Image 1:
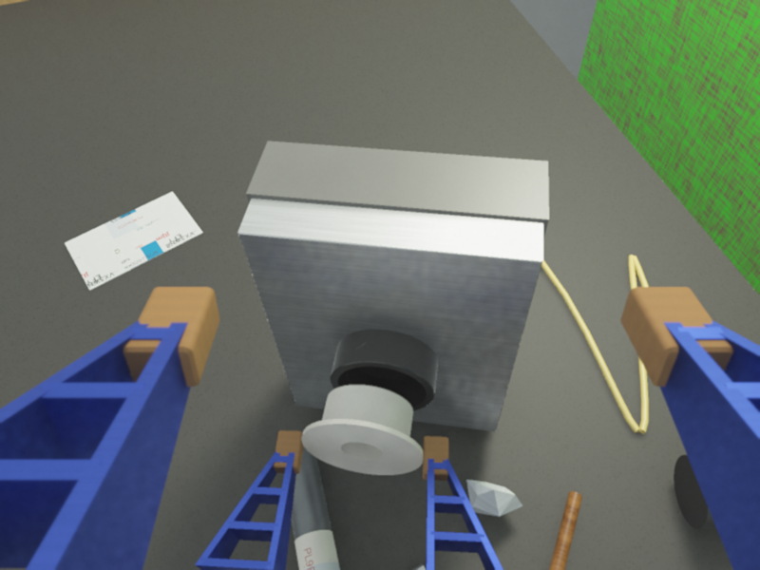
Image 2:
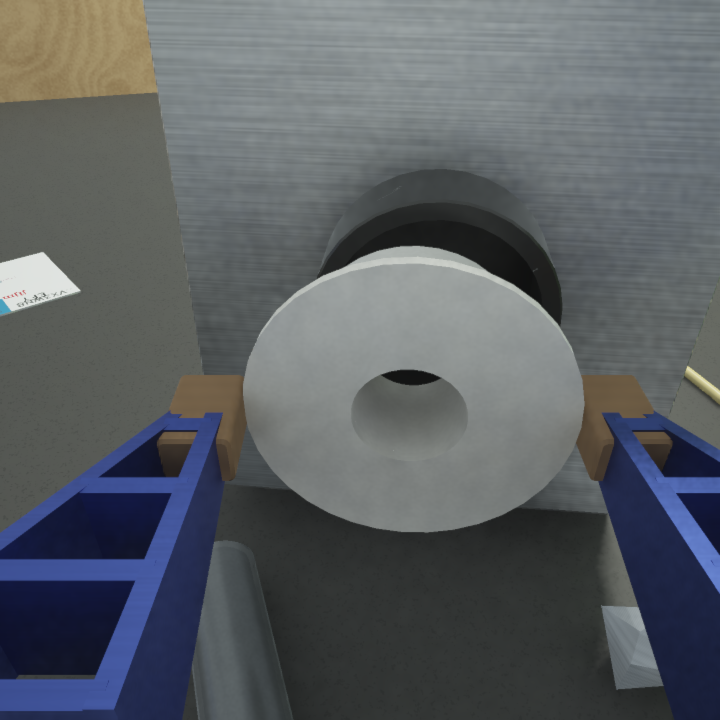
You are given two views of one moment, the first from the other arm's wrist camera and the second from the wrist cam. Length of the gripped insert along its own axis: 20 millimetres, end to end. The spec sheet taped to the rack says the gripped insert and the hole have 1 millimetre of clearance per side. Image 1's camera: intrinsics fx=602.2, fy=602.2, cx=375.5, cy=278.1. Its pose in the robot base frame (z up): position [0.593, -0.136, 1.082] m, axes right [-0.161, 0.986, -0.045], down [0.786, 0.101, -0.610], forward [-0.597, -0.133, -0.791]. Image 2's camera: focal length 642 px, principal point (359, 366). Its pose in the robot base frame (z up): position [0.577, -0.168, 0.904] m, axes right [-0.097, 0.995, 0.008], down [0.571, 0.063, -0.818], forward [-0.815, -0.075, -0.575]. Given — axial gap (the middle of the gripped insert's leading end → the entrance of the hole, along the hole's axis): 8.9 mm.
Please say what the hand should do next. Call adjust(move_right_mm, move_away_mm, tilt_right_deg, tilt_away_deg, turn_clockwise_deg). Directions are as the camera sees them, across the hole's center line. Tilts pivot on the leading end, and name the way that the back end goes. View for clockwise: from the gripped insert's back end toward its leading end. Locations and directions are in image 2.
adjust(3.8, 0.1, 0, 1, 0)
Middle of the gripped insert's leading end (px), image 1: (369, 406)
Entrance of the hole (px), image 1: (381, 389)
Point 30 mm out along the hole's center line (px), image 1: (370, 454)
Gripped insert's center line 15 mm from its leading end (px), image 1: (364, 439)
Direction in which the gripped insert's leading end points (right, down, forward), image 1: [0.16, -0.78, 0.60]
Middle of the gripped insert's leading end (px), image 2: (412, 345)
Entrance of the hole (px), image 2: (434, 320)
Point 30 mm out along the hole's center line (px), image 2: (434, 423)
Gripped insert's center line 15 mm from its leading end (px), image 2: (409, 396)
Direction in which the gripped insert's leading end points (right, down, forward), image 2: [0.10, -0.56, 0.82]
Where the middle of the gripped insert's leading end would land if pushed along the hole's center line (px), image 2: (413, 319)
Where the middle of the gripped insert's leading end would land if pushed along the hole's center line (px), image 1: (373, 388)
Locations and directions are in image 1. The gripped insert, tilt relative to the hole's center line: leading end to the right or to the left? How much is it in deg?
0°
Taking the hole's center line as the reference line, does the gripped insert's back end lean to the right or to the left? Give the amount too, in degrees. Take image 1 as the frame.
0°
